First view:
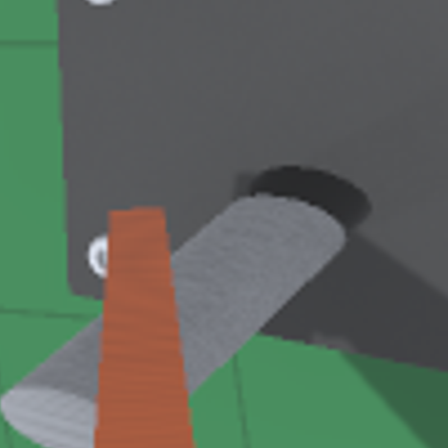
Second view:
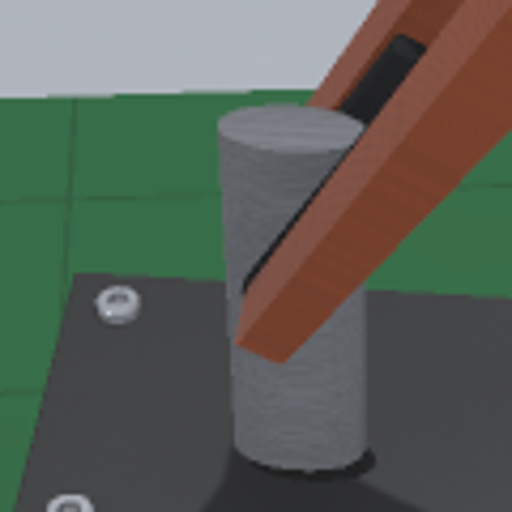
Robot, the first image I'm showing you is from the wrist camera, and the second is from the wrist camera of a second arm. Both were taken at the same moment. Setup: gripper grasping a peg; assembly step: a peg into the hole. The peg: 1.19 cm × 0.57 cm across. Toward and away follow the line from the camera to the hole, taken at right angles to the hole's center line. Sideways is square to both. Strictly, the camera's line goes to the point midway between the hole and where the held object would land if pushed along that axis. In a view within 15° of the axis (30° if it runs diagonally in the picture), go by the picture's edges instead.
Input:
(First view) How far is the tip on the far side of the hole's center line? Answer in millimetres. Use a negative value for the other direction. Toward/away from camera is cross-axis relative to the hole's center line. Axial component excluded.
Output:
1.8
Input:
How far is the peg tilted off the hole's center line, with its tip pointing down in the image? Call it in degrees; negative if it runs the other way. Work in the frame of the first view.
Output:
-1
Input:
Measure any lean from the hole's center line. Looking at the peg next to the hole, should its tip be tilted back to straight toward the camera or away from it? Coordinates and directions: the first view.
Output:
Its tip should be tilted back away from the camera.
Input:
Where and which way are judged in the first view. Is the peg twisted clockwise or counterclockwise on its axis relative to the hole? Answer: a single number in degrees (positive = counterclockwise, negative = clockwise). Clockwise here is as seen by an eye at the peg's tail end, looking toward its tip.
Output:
-1
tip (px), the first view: [286, 226]
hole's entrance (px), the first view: [309, 198]
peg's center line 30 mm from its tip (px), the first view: [122, 373]
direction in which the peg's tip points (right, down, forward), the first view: [0.50, -0.26, 0.83]
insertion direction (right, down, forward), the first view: [0.50, -0.23, 0.84]
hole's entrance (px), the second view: [310, 457]
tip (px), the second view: [299, 446]
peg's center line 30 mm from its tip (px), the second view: [293, 207]
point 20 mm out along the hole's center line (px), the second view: [309, 301]
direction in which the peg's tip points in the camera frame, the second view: [0.02, 0.69, 0.72]
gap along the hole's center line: 3.1 mm
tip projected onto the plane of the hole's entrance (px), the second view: [299, 469]
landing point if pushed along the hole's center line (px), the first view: [300, 213]
